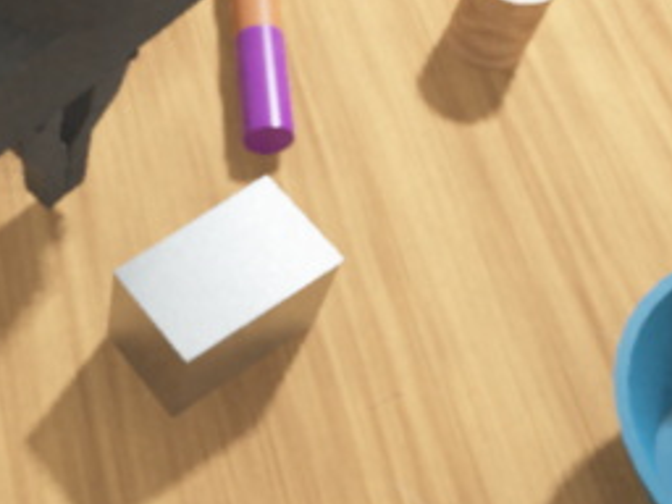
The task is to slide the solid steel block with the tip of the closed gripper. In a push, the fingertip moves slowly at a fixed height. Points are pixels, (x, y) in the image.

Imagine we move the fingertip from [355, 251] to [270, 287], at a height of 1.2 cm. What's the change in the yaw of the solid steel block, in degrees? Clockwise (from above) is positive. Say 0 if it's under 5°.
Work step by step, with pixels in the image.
In the image, it goes mostly left.
The center of mass is at [218, 298]. Projected to the push's height, it's at [215, 311].
The push's line passes through the center of mass.
Pushing left, through the center of mass, slides it with almost no turn.
Answer: 0
